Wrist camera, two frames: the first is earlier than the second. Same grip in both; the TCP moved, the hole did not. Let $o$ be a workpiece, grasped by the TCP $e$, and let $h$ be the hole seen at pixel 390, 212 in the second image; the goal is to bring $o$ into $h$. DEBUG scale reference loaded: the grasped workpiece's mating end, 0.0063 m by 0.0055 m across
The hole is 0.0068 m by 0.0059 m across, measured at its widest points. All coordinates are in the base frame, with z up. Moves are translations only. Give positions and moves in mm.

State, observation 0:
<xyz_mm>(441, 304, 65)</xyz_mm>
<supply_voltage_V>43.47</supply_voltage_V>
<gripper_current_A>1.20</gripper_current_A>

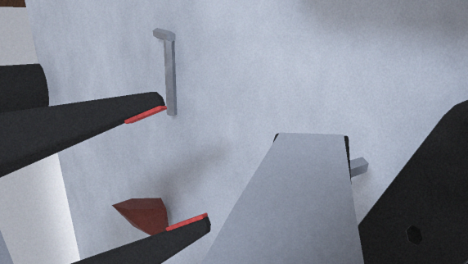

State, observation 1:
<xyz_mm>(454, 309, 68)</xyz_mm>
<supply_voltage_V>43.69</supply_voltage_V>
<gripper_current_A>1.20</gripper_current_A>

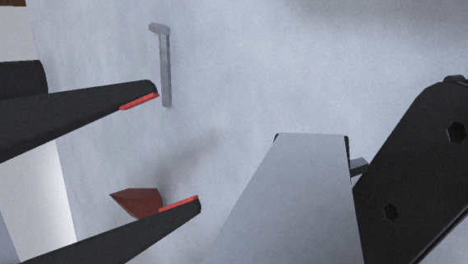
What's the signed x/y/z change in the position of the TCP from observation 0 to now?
(13, 5, 3)
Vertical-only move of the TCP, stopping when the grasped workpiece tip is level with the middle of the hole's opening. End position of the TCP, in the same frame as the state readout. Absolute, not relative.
(454, 309, 64)
